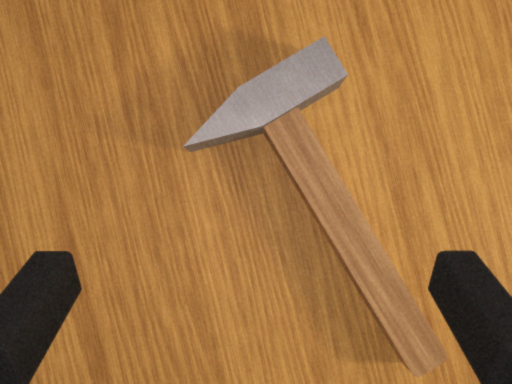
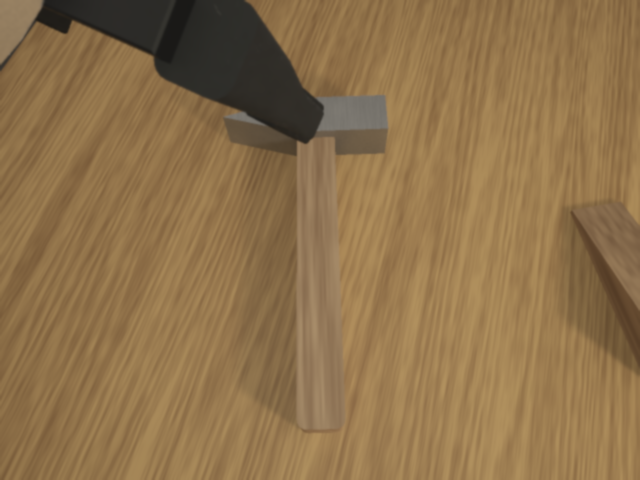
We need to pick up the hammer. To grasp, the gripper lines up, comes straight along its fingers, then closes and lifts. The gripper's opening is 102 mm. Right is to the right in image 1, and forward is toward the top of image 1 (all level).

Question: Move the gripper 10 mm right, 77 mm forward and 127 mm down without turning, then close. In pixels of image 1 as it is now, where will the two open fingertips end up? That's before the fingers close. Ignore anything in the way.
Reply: (188, 110) and (353, 110)

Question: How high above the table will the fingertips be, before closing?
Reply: 13 mm

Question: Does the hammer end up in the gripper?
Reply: No.

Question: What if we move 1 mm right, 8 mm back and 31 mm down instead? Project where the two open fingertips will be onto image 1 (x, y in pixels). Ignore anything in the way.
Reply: (118, 278) and (396, 277)

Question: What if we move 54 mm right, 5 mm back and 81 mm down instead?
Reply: (260, 253) and (465, 252)

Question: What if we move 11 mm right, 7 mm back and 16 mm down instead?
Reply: (133, 284) and (444, 283)
